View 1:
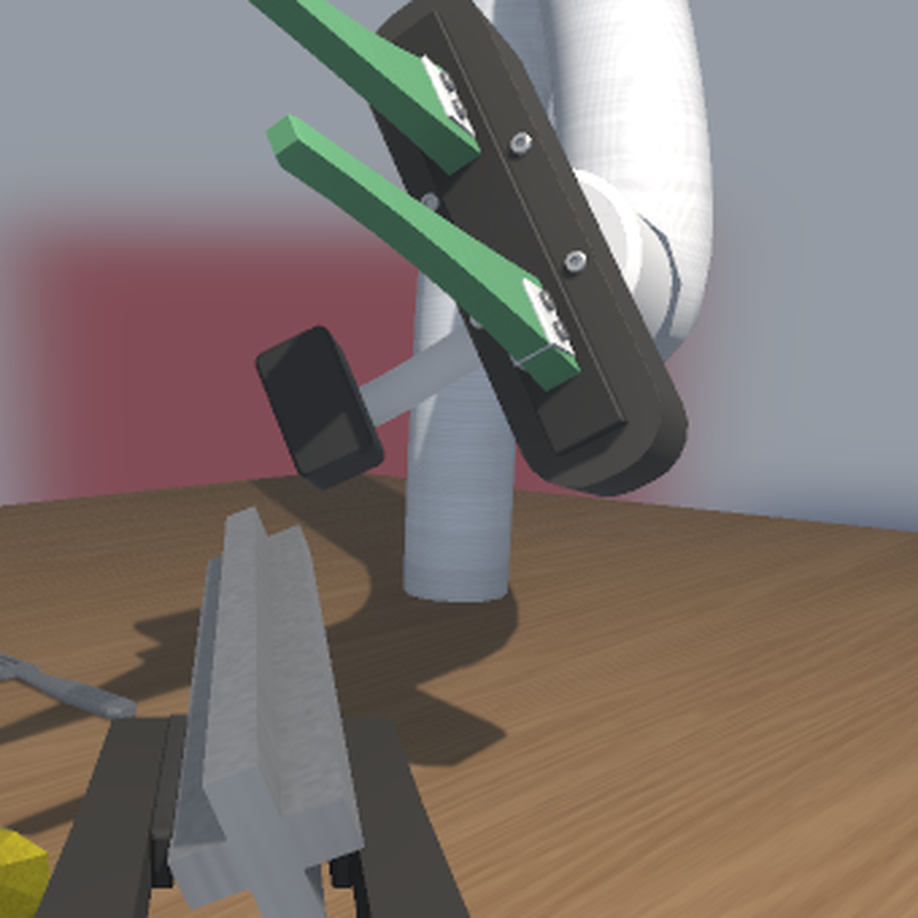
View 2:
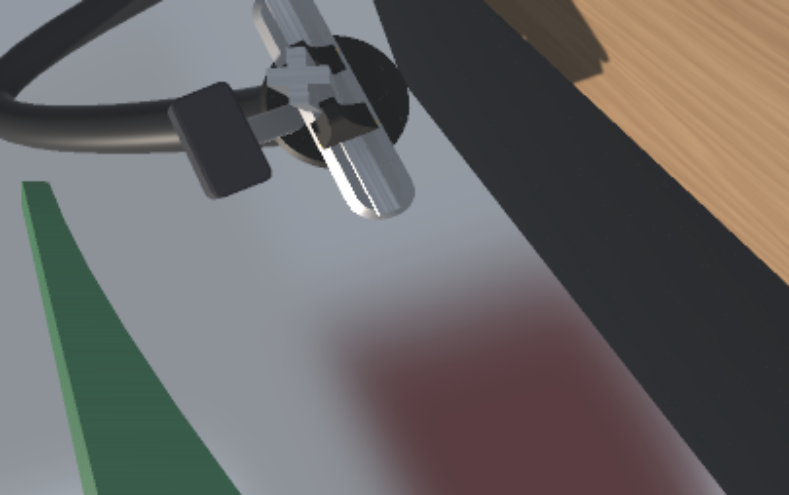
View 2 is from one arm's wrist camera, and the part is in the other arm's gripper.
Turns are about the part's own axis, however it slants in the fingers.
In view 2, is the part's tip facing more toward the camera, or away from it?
Toward
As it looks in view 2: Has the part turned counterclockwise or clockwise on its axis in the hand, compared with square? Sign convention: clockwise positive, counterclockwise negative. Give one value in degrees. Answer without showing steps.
22
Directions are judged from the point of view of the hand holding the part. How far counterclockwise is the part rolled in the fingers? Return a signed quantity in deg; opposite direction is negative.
22
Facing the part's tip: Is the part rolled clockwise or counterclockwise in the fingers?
Clockwise
